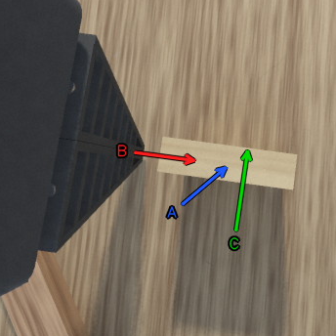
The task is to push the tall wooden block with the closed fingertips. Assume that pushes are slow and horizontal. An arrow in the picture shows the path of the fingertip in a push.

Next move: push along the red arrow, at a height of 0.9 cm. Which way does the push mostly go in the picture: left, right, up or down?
right

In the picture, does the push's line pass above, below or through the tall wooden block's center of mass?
Through it

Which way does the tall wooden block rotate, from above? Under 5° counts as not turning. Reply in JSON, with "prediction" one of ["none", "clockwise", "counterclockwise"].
{"prediction": "none"}
